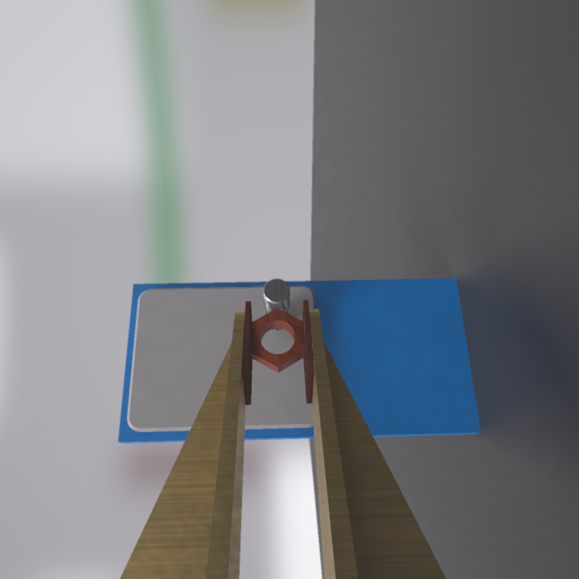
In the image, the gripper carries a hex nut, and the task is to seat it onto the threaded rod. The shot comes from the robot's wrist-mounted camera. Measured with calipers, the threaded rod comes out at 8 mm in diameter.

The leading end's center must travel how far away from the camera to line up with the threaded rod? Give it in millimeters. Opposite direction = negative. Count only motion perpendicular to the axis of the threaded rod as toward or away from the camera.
19

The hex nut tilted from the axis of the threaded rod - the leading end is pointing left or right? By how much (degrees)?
0°

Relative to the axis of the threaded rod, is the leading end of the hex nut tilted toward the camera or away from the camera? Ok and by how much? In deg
0°
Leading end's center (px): [277, 344]
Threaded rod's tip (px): [276, 290]
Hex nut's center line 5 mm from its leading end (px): [277, 338]
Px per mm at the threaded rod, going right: 3.5
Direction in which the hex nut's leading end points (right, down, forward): [-0.02, 0.37, 0.93]
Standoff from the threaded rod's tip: 12 mm
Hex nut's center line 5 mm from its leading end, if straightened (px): [277, 338]
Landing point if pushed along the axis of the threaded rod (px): [277, 355]
